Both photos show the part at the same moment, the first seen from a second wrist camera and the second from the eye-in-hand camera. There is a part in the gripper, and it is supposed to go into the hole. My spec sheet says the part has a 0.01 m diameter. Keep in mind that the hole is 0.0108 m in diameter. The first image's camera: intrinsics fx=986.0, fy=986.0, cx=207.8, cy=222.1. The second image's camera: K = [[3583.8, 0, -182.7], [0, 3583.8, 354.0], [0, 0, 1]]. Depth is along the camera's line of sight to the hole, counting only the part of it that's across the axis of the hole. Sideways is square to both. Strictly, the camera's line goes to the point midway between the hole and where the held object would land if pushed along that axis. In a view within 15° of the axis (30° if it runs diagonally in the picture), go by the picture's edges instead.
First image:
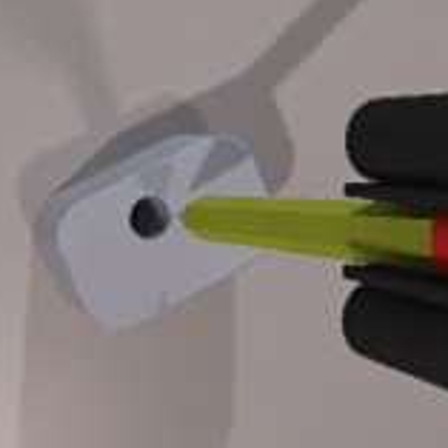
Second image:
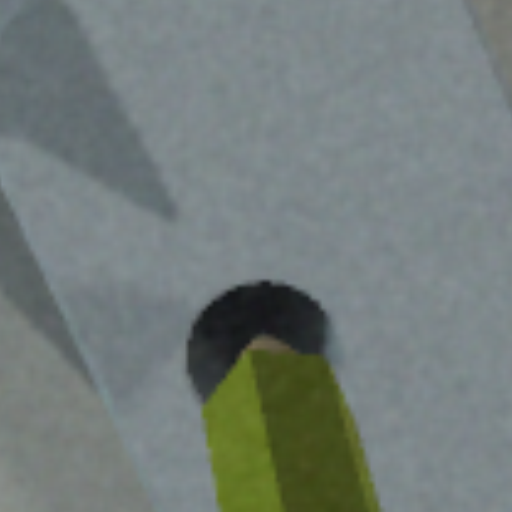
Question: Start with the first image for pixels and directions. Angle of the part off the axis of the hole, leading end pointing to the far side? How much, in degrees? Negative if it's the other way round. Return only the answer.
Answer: 1
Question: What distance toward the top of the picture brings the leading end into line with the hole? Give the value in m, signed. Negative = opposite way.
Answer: -0.0022
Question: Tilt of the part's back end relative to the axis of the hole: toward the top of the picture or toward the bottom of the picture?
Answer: up
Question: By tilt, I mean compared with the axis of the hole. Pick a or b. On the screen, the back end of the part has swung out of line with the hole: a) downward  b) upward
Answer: b
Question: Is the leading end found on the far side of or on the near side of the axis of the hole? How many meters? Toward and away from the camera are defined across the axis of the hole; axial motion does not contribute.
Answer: 0.0038 m to the far side
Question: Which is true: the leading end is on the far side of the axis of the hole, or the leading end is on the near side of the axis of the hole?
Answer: far side
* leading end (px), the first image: [179, 215]
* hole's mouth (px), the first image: [150, 218]
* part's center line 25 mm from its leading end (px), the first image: [219, 219]
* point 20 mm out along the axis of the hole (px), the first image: [178, 225]
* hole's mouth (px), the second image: [262, 355]
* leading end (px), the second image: [261, 340]
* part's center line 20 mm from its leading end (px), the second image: [285, 443]
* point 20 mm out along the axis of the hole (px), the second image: [298, 454]
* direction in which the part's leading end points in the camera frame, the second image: [0.04, -0.33, 0.94]
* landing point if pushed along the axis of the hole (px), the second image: [246, 299]
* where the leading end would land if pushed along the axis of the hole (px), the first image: [166, 212]
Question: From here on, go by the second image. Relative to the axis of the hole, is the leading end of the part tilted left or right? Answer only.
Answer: right
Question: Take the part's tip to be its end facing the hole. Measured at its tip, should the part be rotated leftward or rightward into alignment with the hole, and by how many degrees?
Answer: Leftward, 2°
